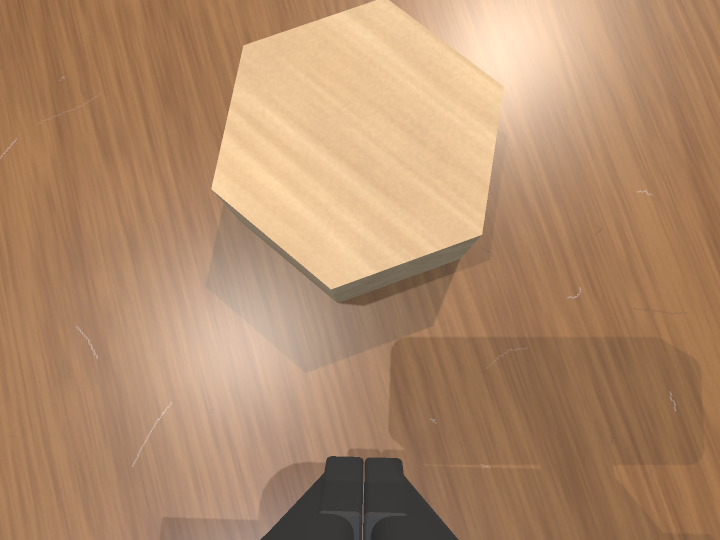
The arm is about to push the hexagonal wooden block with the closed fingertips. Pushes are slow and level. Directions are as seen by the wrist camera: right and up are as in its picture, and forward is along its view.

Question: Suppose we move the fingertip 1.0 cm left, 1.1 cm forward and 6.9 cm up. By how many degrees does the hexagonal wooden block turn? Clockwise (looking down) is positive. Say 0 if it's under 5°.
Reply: 25
